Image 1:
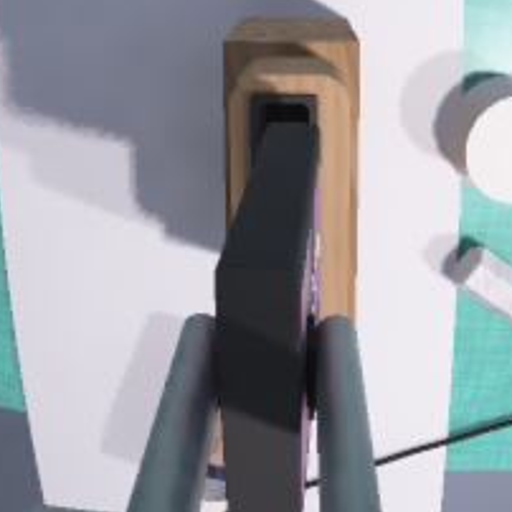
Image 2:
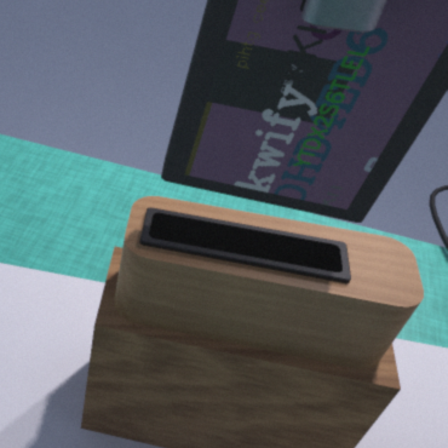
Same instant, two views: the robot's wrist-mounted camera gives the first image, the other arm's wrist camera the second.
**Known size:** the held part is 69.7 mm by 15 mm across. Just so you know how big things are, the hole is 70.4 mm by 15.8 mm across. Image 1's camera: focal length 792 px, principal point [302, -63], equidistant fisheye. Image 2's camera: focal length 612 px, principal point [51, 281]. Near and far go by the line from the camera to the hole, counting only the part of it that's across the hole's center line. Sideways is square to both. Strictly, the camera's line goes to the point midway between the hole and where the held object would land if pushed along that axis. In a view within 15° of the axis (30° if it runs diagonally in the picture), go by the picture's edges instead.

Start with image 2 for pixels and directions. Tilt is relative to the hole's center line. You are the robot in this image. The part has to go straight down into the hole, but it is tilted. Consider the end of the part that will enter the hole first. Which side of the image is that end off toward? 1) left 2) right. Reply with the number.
1
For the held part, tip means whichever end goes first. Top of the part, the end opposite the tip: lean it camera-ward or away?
Away
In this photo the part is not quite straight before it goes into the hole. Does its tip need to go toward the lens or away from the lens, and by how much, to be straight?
Toward the lens, 3°
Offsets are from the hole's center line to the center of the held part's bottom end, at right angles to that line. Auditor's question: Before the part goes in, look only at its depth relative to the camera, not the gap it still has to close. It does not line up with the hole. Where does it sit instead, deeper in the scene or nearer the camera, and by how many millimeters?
Deeper in the scene, 3 mm
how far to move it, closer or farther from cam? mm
closer, 3 mm
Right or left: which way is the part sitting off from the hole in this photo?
left
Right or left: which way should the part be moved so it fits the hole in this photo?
right
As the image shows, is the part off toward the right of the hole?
No
